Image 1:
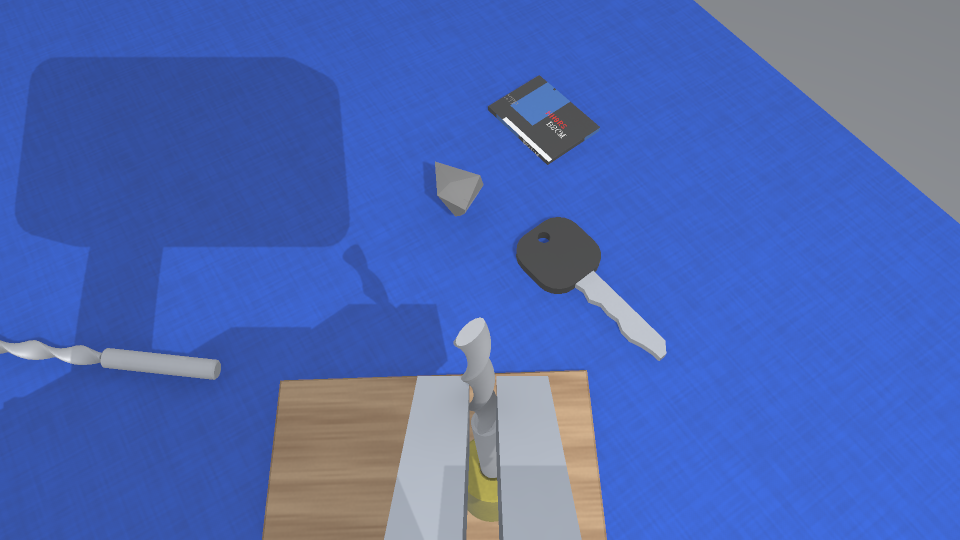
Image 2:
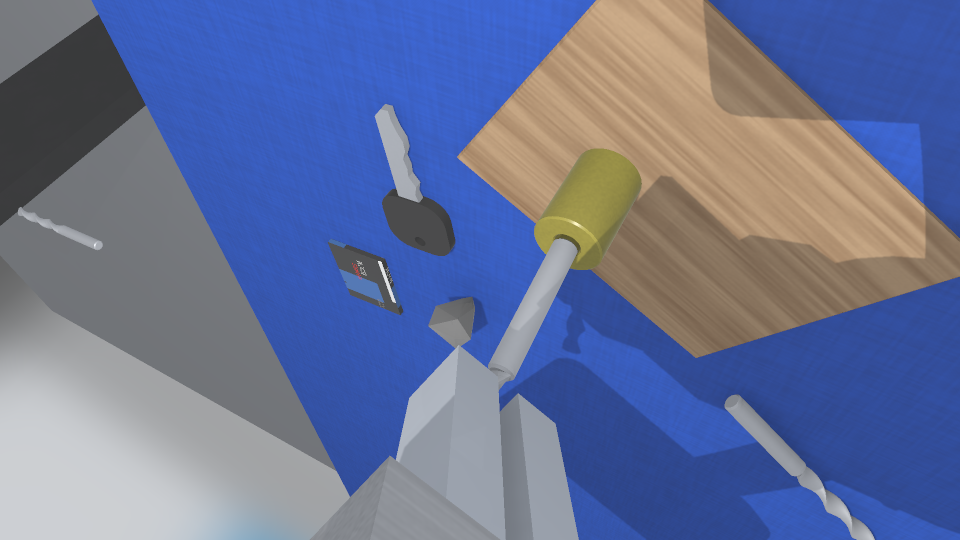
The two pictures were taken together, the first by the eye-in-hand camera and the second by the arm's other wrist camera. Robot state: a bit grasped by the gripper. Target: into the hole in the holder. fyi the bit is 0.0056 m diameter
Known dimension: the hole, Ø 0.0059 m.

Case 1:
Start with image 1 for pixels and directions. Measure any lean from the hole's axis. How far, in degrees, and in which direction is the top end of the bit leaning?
3.2° to the left
